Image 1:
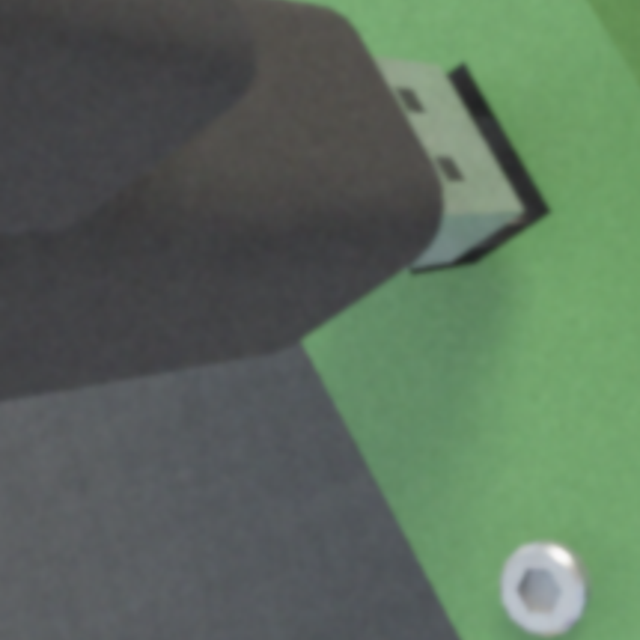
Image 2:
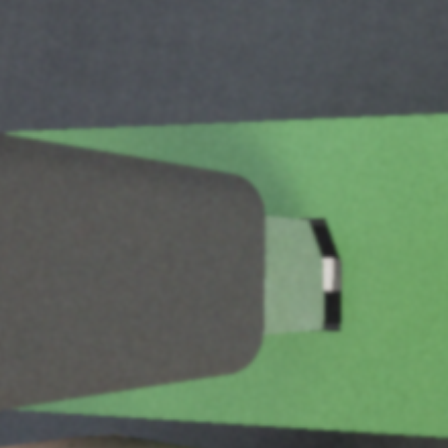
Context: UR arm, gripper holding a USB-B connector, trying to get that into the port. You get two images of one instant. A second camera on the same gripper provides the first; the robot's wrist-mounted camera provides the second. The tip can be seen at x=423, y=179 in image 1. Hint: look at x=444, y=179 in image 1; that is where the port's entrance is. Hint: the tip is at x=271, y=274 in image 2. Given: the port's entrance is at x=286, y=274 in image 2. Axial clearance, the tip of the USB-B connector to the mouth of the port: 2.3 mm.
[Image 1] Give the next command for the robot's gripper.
It's lined up and straight, so slide it straight in.
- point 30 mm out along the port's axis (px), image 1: x=41, y=178
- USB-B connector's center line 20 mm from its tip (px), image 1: x=180, y=179
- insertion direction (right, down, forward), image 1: [0.37, 0.03, 0.93]
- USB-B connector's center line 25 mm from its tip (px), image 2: x=44, y=271
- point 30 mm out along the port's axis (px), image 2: x=8, y=270
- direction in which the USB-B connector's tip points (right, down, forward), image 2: [0.37, 0.03, 0.93]
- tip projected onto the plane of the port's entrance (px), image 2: x=286, y=274
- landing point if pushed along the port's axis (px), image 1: x=444, y=179
